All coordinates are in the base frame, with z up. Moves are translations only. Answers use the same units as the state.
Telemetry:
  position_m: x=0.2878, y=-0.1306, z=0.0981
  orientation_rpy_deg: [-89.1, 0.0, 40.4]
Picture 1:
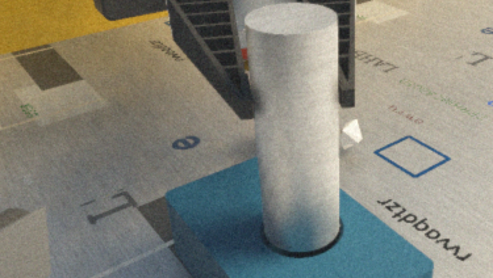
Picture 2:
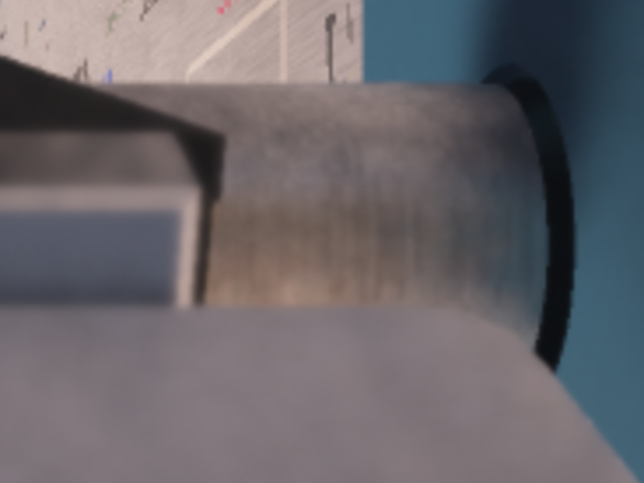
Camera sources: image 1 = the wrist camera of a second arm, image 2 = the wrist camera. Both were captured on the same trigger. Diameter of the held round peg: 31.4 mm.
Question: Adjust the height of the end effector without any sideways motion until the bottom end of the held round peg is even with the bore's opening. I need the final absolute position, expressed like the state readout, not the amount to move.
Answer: x=0.2878, y=-0.1306, z=0.0965

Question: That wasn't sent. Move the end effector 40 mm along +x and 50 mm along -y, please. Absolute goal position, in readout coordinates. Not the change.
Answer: x=0.3278, y=-0.1806, z=0.0981
